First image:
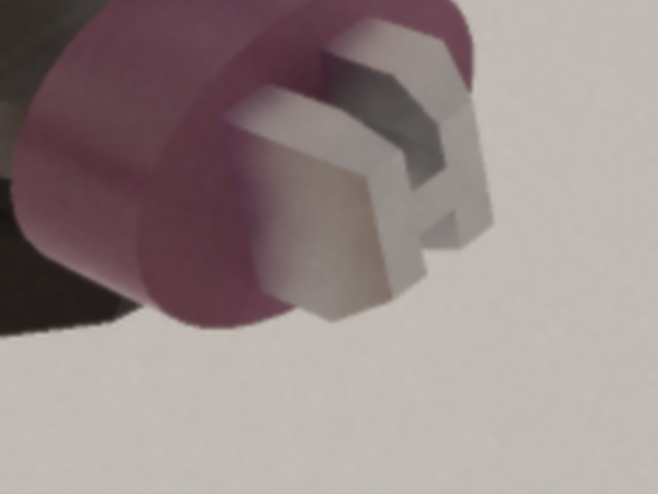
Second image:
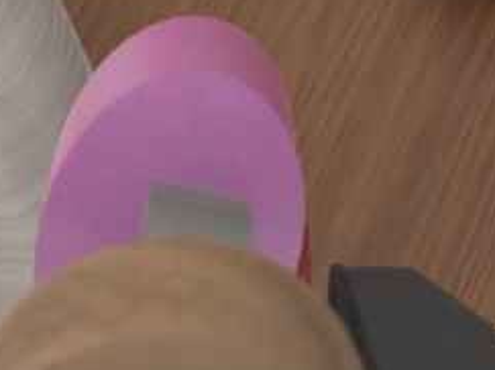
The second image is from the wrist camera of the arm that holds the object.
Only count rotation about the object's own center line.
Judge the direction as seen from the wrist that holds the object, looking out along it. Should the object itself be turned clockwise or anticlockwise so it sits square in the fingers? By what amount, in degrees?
anticlockwise, 14°
